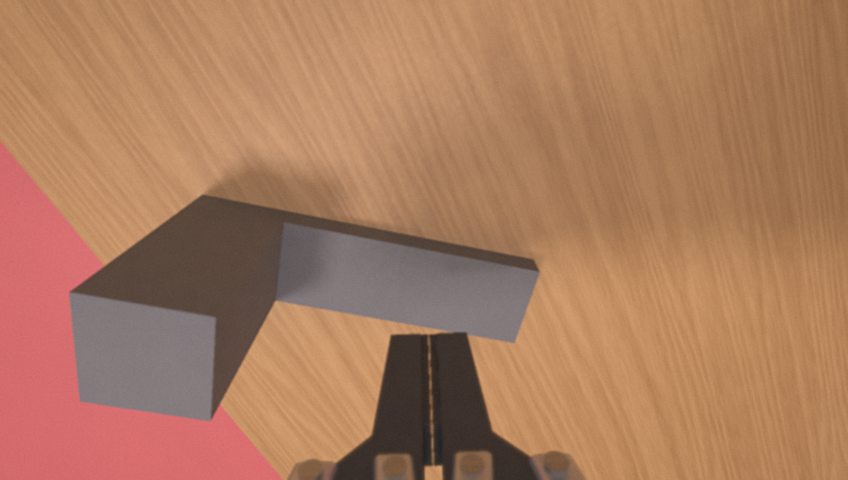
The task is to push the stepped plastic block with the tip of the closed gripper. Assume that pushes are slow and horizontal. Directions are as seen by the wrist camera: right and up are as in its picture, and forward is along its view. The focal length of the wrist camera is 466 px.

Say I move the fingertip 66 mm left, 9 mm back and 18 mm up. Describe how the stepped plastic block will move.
It slides, and turns counterclockwise by about 15° (seen from above).
